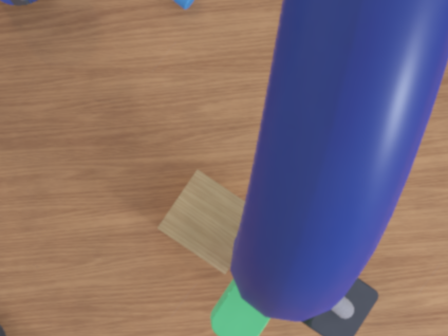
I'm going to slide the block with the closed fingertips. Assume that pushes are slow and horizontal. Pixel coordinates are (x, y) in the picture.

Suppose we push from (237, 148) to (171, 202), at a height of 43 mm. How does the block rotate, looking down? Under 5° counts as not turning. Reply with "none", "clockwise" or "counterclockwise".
counterclockwise

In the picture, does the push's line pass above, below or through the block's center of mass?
Above it

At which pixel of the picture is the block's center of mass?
(210, 222)

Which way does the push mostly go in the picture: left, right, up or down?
left
